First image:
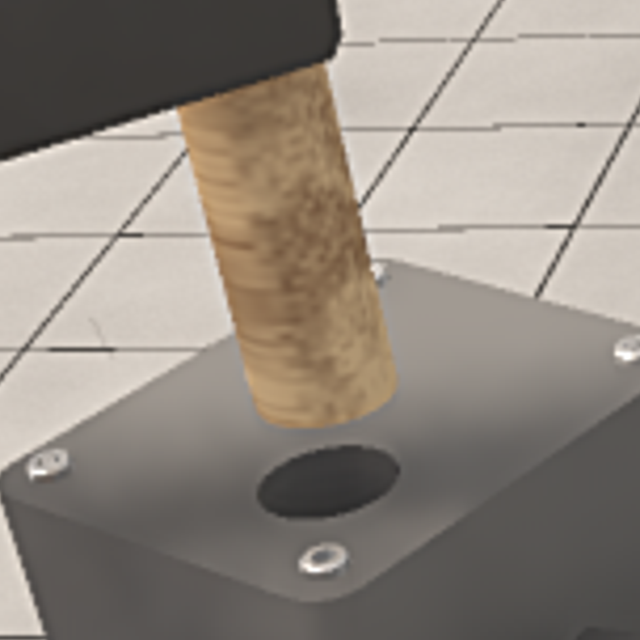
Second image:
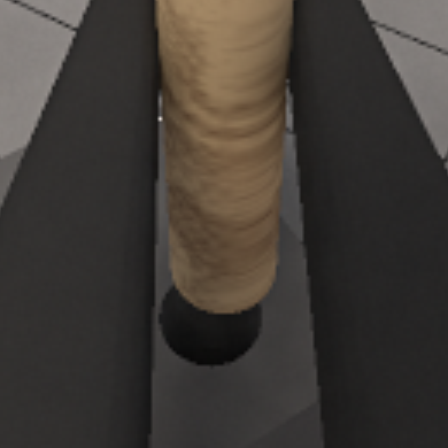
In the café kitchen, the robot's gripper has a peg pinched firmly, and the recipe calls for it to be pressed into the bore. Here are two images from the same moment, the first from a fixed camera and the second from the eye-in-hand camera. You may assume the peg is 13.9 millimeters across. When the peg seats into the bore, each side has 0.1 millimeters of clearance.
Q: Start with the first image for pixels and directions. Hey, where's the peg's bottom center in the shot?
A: (326, 392)
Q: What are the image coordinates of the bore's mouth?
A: (328, 481)
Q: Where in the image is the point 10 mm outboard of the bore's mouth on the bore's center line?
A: (306, 393)
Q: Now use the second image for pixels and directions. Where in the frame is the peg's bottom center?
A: (223, 264)
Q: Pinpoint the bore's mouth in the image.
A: (210, 316)
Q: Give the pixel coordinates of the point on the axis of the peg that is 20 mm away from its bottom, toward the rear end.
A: (224, 175)
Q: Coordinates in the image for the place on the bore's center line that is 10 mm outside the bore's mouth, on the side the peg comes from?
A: (210, 278)
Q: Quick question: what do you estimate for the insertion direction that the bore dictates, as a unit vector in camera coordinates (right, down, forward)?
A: [0.01, 0.73, 0.68]
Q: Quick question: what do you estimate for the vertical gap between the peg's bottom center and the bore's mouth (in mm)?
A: 10.4 mm
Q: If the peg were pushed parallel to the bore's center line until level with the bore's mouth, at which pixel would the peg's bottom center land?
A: (223, 304)
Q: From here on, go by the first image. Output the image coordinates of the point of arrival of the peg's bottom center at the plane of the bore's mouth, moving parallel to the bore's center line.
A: (349, 485)
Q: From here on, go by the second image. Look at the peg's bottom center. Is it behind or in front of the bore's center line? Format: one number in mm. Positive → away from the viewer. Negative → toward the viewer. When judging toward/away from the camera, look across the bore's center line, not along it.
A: 1.7
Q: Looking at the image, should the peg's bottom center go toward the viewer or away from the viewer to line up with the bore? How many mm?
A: toward, 1.7 mm
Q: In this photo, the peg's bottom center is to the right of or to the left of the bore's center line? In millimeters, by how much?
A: right, 1.8 mm
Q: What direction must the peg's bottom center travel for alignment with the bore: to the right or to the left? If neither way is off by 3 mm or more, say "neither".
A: neither
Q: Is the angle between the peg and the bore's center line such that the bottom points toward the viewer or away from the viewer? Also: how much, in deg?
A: 0°
